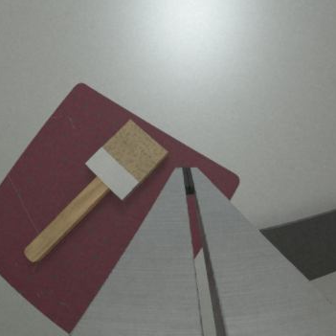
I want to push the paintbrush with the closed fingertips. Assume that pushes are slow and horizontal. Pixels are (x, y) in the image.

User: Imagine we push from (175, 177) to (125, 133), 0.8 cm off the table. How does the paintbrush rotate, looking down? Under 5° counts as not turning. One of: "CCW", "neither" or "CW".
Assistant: CCW
